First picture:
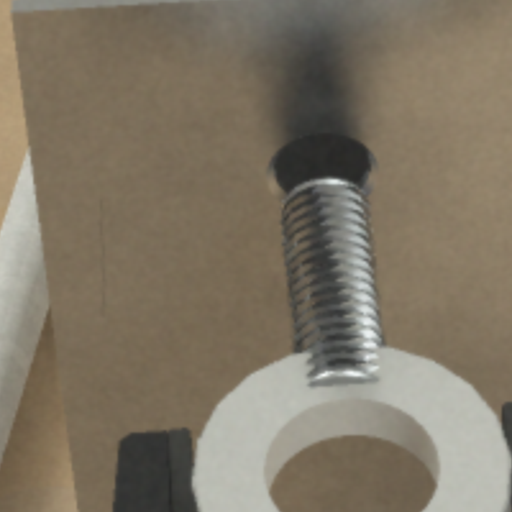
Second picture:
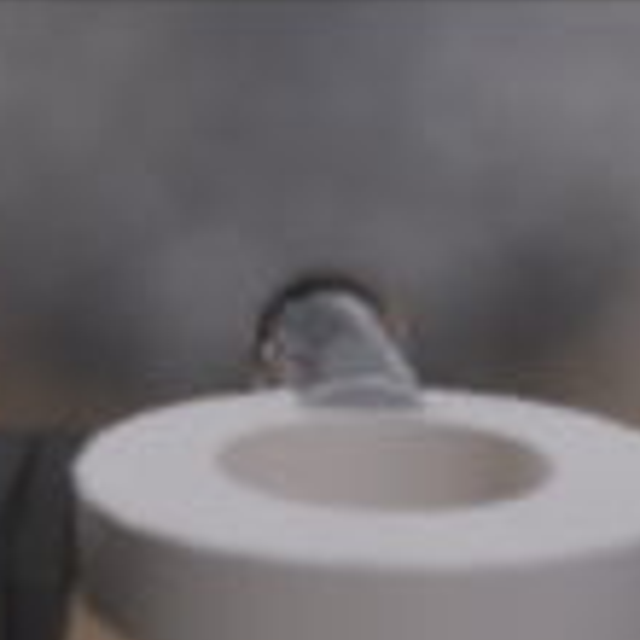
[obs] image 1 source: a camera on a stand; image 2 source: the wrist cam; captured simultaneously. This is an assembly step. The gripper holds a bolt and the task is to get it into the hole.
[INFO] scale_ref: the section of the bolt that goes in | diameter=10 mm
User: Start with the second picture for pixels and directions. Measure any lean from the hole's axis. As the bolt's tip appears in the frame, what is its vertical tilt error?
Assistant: Tip tilted up
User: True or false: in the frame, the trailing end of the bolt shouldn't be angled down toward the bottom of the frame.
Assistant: True
